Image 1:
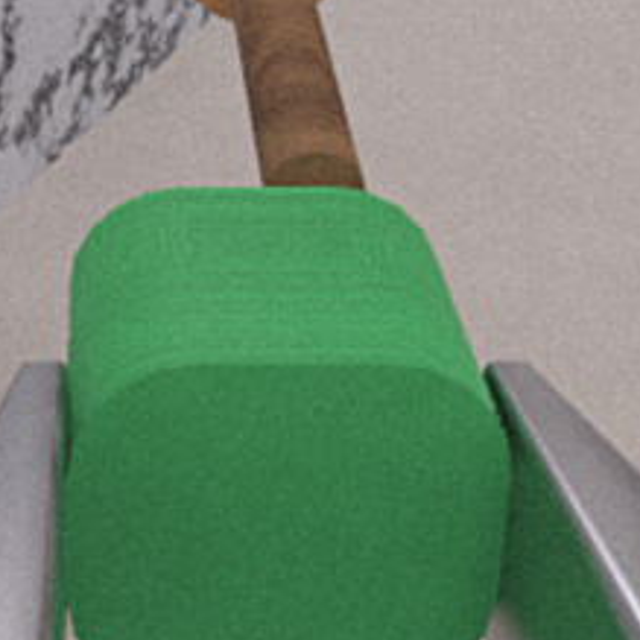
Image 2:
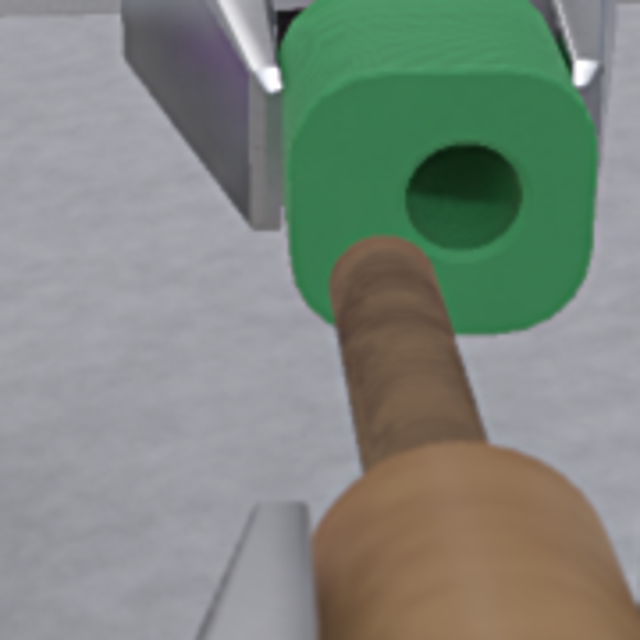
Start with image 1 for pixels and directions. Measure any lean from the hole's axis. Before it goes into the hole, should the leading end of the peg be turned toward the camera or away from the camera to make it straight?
toward

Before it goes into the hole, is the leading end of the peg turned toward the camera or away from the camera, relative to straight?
away

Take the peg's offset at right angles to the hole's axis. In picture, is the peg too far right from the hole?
Yes
